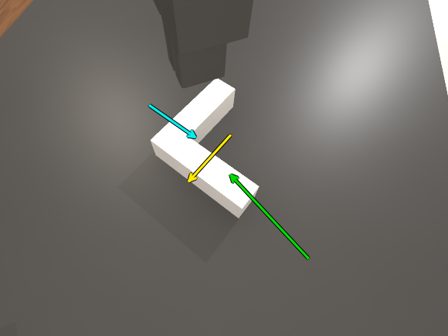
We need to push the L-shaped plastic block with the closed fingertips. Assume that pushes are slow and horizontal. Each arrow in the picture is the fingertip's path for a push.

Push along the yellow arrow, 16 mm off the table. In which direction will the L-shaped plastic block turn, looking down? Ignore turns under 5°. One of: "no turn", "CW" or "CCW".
CW
